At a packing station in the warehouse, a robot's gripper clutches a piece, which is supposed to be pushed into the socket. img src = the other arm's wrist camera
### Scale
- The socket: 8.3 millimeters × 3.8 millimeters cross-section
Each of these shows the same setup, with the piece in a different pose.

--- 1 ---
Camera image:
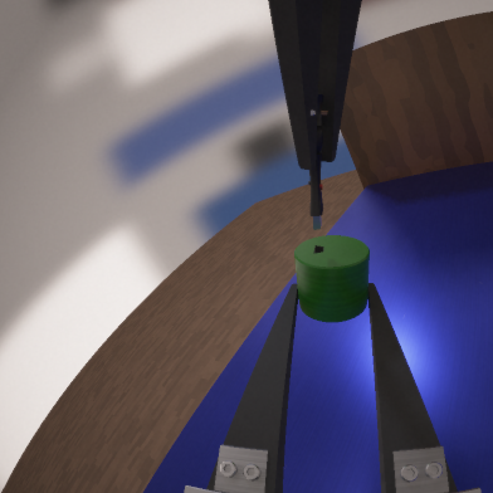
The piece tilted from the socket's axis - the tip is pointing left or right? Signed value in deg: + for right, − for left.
0
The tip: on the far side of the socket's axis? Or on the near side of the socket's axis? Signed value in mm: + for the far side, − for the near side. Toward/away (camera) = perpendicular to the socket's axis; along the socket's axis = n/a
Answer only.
-0.2
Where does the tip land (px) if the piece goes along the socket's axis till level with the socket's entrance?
(318, 249)

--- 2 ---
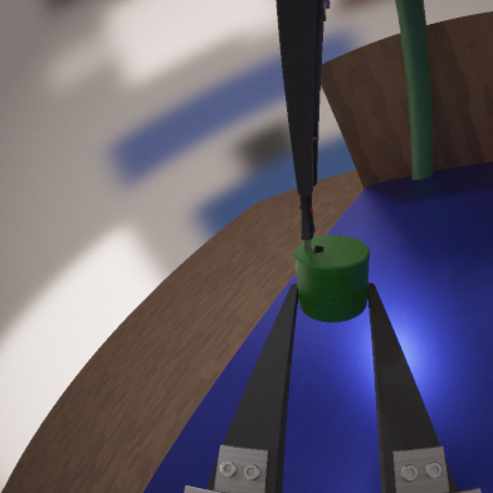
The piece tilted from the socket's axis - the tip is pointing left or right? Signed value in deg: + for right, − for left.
0
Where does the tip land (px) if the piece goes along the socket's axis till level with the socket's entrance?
(309, 249)
